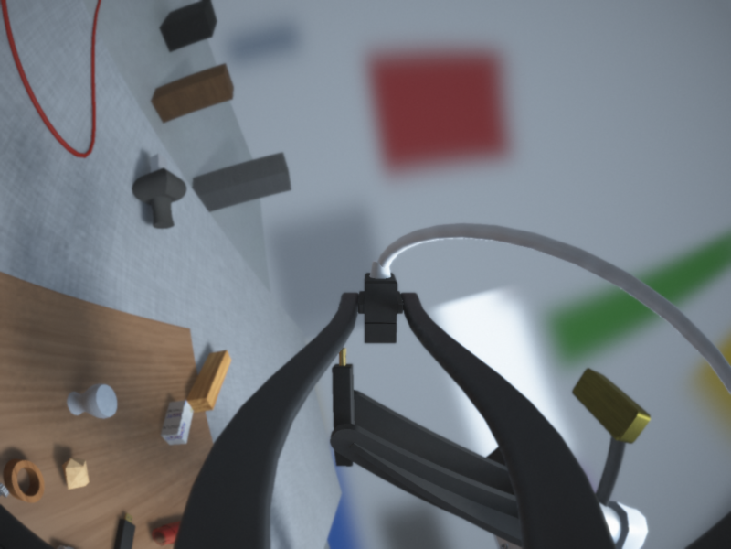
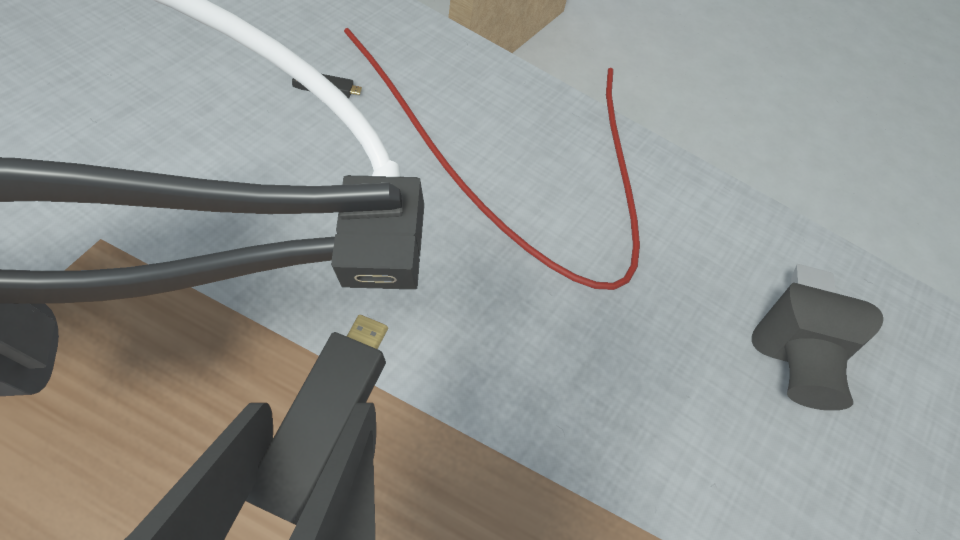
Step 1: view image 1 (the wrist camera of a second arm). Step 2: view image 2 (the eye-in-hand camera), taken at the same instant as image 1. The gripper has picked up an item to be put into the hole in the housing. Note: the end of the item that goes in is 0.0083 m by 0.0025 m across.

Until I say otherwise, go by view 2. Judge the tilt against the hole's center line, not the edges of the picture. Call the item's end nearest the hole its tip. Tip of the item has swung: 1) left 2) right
2
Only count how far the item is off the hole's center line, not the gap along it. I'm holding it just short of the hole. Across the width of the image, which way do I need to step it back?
To the left.
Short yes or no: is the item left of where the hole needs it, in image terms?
No
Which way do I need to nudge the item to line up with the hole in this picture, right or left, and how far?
Left, 0.7 mm
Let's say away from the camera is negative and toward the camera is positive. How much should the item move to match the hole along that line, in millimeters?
+15.0 mm
